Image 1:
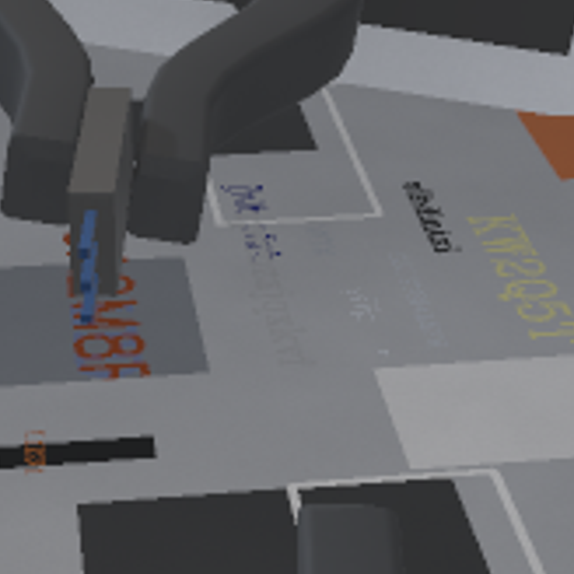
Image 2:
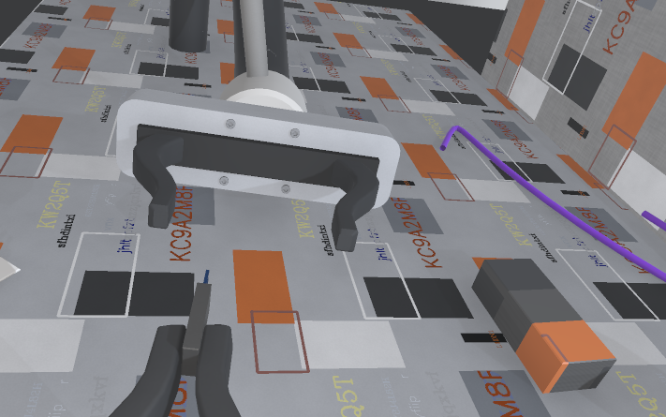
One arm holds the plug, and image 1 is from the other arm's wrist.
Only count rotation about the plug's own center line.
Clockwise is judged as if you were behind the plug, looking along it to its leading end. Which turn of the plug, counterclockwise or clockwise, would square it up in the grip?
Counterclockwise
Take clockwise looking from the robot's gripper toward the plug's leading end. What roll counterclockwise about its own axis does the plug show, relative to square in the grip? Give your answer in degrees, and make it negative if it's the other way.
-9
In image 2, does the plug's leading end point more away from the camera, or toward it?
Away
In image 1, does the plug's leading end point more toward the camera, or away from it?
Toward
